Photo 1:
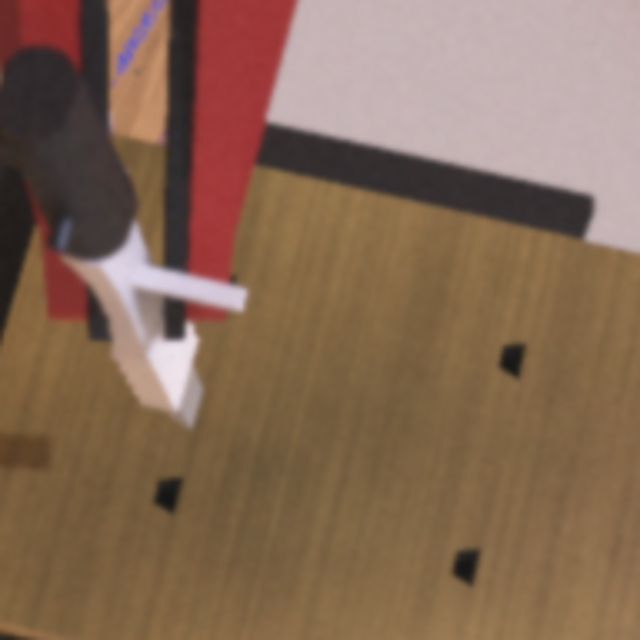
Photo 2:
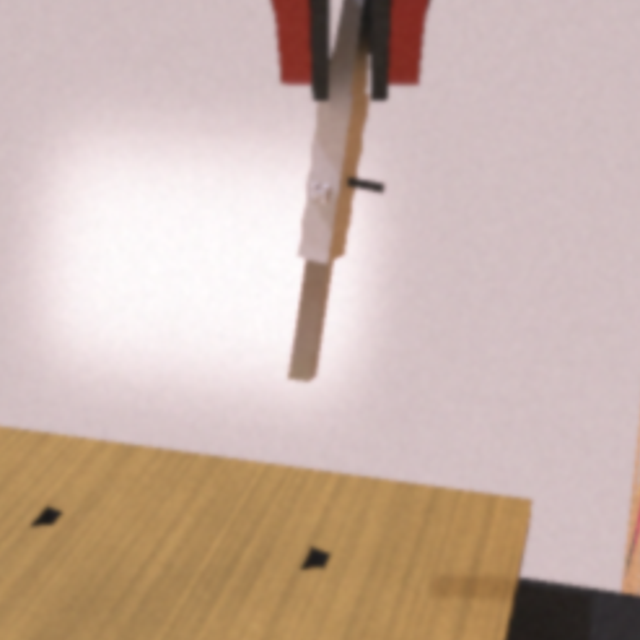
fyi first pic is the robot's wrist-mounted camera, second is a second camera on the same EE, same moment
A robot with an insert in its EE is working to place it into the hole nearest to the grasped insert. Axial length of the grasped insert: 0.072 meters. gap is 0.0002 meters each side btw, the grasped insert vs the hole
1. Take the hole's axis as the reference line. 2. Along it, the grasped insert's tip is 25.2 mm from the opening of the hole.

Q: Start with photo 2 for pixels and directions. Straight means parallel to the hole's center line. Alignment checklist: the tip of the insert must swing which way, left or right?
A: right
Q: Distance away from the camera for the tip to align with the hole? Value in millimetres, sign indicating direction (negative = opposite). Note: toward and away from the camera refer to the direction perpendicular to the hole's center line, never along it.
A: -0.4
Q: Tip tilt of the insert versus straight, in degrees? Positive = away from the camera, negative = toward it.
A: -10°
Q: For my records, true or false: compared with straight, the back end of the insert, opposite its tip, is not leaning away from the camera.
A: False
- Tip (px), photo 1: (185, 407)
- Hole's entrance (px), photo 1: (167, 493)
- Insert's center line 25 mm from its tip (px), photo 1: (152, 337)
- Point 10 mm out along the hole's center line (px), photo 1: (169, 461)
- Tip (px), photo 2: (303, 377)
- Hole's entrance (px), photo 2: (316, 559)
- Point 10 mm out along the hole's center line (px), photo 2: (316, 491)
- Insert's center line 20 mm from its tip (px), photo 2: (329, 201)
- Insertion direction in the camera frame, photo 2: [0.00, 0.87, 0.50]
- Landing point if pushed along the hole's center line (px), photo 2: (306, 557)
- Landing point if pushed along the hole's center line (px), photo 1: (178, 496)
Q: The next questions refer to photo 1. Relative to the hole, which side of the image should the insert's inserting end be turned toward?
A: Left
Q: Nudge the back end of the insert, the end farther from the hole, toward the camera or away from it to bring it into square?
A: Away from it
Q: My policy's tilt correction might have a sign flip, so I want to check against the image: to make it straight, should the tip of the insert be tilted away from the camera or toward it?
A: The tip should be tilted toward the camera.
